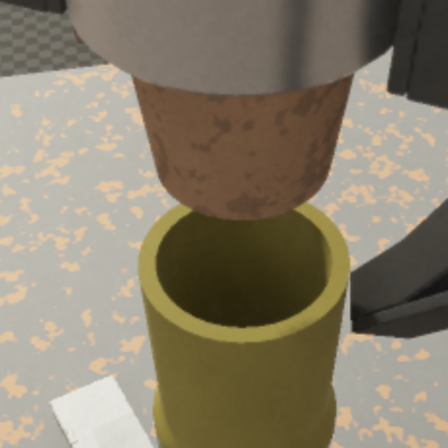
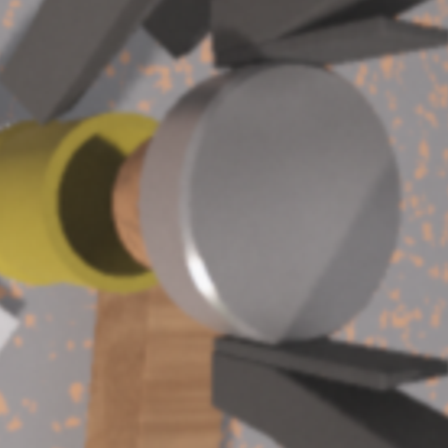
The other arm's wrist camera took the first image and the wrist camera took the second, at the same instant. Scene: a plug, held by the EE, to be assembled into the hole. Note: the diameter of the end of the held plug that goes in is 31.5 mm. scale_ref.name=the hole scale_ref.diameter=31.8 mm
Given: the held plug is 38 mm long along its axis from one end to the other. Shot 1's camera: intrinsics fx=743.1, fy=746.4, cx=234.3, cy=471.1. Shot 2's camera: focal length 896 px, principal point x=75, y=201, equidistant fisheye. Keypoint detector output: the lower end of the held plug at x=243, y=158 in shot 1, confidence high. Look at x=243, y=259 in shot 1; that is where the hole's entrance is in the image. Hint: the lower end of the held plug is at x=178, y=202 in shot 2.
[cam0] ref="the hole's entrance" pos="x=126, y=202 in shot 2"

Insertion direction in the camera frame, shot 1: [0.01, 0.50, 0.87]
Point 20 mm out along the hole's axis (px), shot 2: x=175, y=202
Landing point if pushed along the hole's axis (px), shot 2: x=126, y=202
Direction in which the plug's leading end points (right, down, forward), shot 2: [-0.41, 0.00, 0.91]
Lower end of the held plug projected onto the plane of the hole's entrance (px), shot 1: x=243, y=259
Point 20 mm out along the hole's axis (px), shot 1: x=243, y=163
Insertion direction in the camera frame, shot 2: [-0.42, 0.00, 0.91]
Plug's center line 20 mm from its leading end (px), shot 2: x=238, y=202
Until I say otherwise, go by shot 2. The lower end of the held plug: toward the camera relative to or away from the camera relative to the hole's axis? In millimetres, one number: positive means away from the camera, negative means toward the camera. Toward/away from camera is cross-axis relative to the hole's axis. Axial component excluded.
0.0
